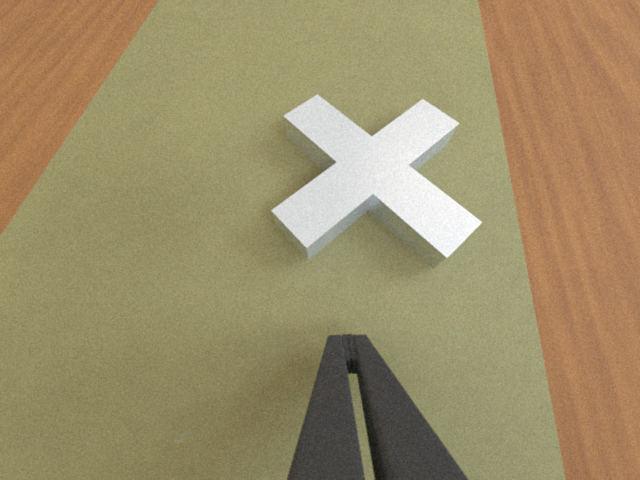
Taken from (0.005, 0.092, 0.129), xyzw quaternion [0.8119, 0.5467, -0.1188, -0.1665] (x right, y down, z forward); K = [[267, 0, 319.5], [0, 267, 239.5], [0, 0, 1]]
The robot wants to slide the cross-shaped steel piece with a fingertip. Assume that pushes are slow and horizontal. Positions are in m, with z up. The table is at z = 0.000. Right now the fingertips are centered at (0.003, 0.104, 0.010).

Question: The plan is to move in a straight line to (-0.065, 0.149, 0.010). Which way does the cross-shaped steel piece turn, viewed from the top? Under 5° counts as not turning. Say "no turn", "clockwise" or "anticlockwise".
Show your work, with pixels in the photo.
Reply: The push goes from (346, 340) to (372, 180).
In the photo, it goes mostly up.
The center of mass is at (369, 173).
The push's line passes through the center of mass.
Pushing up, through the center of mass, slides it with almost no turn.
Answer: no turn

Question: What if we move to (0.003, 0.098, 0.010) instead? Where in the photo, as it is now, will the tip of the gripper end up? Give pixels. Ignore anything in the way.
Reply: (335, 345)

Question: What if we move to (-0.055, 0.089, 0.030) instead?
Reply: (261, 214)

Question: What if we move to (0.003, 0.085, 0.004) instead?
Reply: (306, 358)
